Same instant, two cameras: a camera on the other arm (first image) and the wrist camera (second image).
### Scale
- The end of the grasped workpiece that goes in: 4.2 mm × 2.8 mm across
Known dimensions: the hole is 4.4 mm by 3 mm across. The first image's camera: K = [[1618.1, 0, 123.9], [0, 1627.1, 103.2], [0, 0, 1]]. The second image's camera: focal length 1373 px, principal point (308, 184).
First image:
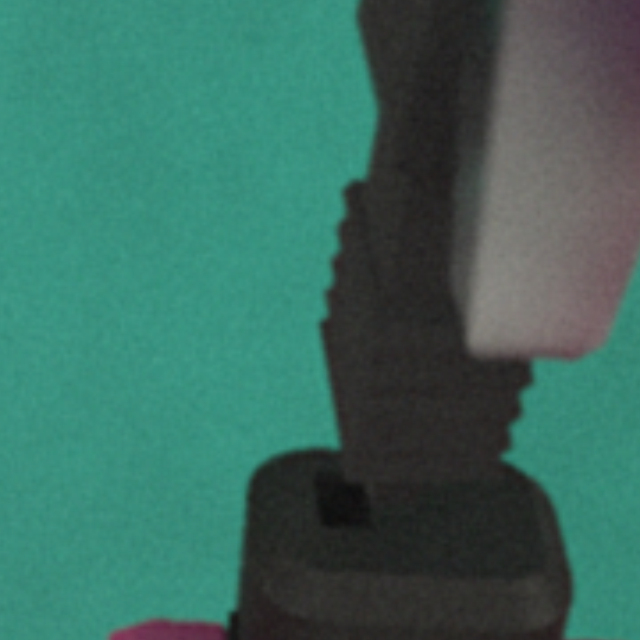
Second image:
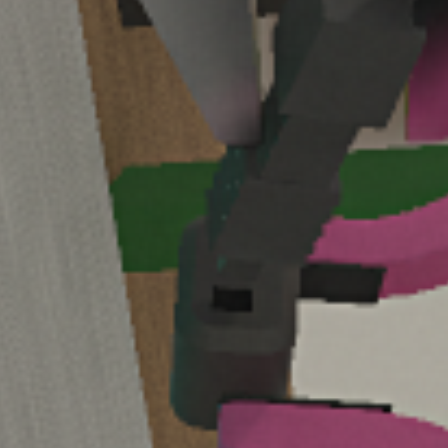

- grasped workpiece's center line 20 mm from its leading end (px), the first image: (443, 251)
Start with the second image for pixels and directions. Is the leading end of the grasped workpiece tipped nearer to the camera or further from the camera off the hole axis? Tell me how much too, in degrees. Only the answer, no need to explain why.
nearer, 1.1 degrees
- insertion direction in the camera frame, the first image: [-0.03, 0.86, 0.52]
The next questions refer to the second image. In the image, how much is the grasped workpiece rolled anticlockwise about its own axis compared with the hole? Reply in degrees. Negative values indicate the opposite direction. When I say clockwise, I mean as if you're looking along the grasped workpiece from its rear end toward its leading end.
5.4
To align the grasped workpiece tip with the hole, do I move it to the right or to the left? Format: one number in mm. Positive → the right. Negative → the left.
0
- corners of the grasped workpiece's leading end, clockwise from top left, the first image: (359, 445), (405, 444), (417, 504), (370, 506)
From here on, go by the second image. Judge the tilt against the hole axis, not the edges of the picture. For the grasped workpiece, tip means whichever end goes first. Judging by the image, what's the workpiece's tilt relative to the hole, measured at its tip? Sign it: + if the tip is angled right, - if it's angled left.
-12.3°
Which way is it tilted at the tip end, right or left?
left
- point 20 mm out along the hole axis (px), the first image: (380, 228)
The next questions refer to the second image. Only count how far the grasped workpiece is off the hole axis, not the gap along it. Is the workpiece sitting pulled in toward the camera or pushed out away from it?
Pushed out away from the camera, 2 mm.
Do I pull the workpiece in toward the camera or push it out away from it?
Pull it in toward the camera, 2 mm.
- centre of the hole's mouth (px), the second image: (231, 299)
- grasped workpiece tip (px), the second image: (236, 269)
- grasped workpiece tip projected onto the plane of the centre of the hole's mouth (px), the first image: (383, 503)
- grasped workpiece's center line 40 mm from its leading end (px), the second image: (358, 16)
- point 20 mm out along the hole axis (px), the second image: (244, 184)
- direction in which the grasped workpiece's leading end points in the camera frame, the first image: [-0.03, 0.73, 0.69]
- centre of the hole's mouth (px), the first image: (343, 499)
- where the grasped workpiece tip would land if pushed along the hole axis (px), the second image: (234, 281)
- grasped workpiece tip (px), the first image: (388, 474)
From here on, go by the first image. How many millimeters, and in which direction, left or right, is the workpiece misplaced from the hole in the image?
2 mm, right
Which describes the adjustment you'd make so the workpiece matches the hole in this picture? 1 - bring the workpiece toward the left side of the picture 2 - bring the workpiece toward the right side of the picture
1
